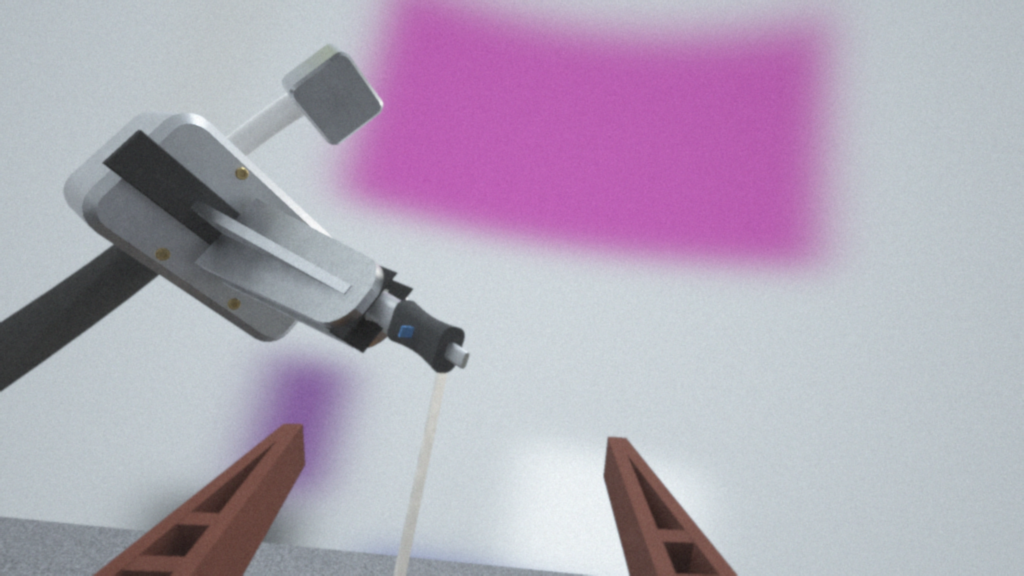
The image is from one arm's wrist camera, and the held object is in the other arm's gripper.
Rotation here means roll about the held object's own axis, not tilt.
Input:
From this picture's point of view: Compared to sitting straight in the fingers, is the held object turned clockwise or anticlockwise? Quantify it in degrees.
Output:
anticlockwise, 28.9°

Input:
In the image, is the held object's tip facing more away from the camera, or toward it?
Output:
toward

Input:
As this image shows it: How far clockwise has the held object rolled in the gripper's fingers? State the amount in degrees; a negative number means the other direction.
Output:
-28.9

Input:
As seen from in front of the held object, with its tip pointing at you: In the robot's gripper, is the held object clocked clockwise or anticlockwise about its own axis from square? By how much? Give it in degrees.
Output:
anticlockwise, 28.9°
